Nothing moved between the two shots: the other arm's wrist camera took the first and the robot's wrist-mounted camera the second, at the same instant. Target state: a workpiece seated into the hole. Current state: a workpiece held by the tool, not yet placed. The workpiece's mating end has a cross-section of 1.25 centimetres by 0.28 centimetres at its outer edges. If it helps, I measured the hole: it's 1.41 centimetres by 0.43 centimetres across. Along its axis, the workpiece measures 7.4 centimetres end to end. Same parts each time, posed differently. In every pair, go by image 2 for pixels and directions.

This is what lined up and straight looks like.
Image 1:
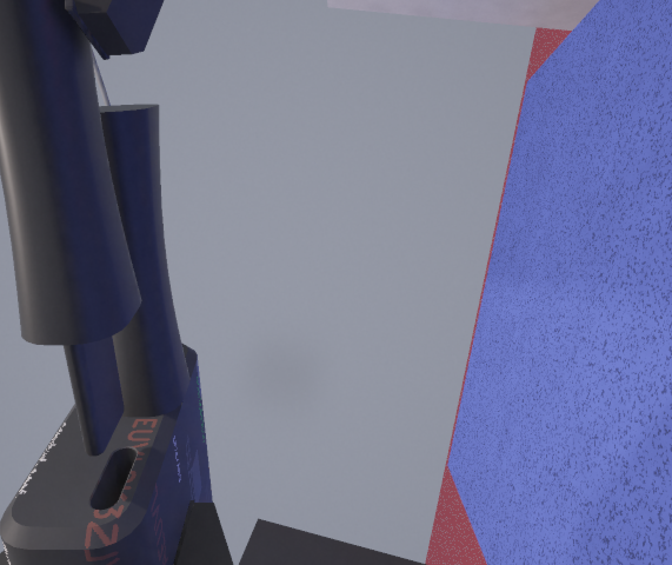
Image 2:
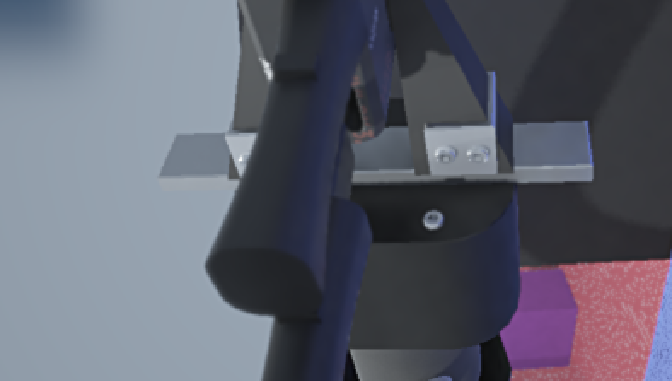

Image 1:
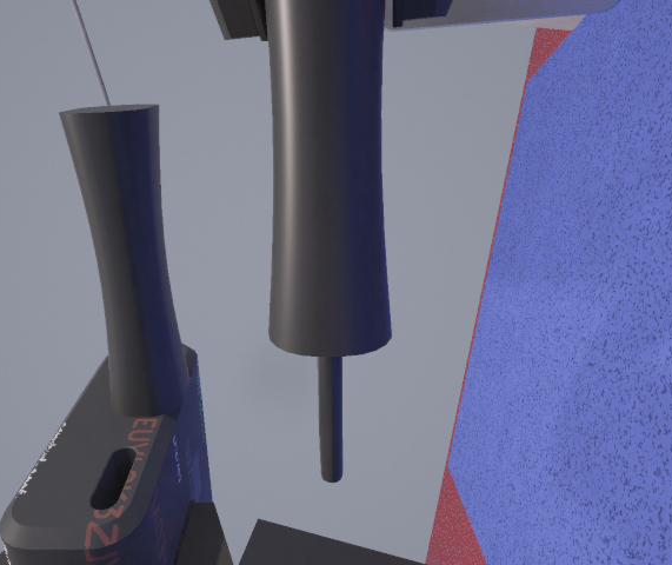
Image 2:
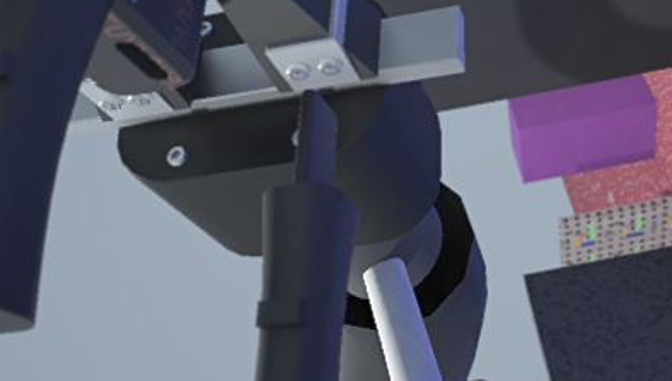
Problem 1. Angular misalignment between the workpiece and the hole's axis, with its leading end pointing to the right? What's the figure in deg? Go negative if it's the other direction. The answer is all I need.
1
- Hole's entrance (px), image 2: (143, 62)
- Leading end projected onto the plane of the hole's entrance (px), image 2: (323, 55)
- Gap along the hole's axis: 11.0 mm
